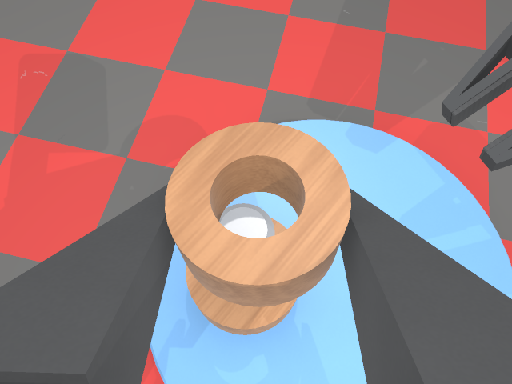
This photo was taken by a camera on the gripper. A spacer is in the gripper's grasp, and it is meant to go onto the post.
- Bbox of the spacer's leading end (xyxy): [180, 161, 339, 307]
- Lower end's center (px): (259, 227)
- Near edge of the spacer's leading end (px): (259, 307)
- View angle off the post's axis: 20 deg
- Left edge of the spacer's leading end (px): (180, 228)
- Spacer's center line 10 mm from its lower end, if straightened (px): (259, 212)
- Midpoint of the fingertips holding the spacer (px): (259, 196)
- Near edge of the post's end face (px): (242, 253)
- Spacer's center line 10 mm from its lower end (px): (258, 208)
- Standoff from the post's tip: 1.8 mm
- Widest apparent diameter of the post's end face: 49 px
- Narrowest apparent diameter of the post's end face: 46 px
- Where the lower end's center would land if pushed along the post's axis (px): (258, 229)
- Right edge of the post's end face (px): (267, 229)
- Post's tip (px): (243, 229)
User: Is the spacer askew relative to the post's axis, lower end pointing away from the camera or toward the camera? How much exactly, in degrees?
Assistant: 5 deg toward
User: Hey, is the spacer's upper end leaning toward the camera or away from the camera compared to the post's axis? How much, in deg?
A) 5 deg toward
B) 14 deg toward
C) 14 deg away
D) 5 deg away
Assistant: D
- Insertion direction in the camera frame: [-0.01, 0.43, 0.90]
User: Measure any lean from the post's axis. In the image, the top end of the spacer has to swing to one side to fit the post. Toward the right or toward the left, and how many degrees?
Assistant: Toward the right, 2°
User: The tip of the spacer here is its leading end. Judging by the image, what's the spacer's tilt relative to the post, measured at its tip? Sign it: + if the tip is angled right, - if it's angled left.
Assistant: 2°
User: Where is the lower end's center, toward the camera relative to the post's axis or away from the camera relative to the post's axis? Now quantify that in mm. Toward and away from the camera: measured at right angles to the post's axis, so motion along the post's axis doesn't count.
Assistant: 0.1 mm toward
